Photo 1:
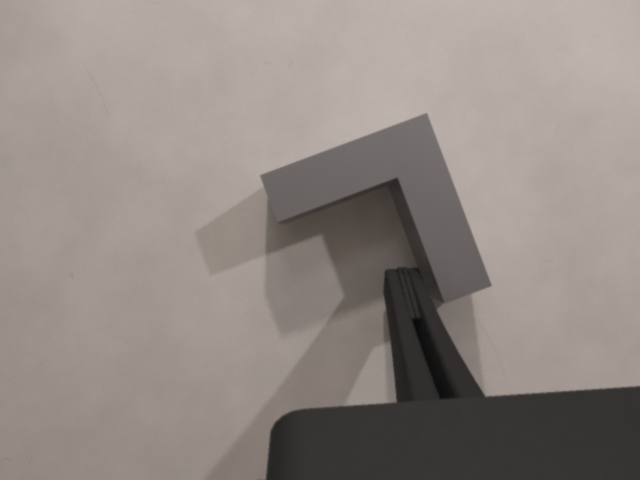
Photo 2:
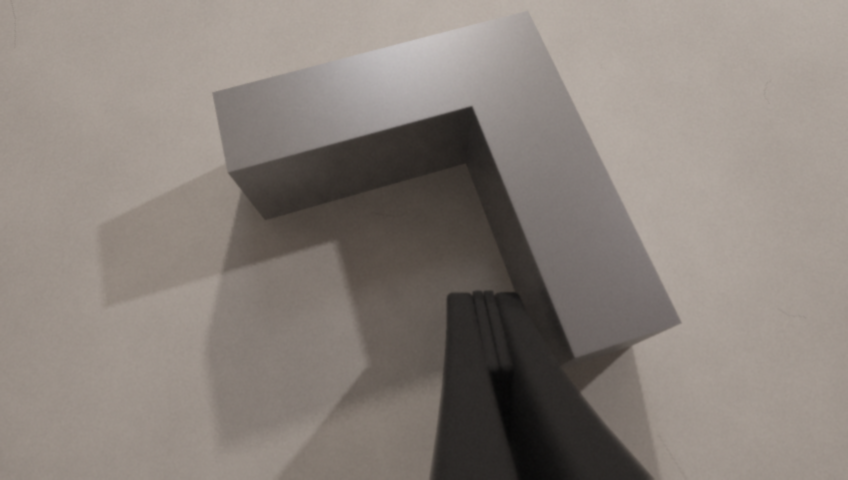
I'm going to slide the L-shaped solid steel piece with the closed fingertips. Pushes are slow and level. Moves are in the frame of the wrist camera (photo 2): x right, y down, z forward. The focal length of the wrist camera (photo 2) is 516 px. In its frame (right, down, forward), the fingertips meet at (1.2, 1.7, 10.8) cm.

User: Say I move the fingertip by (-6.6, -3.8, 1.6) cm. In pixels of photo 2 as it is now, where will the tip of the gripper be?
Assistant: (199, 152)

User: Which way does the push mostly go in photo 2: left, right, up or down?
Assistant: left

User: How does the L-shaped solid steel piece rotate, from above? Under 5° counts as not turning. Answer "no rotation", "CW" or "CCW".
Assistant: CW

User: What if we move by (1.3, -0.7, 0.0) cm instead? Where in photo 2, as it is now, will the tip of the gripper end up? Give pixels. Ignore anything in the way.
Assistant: (541, 289)
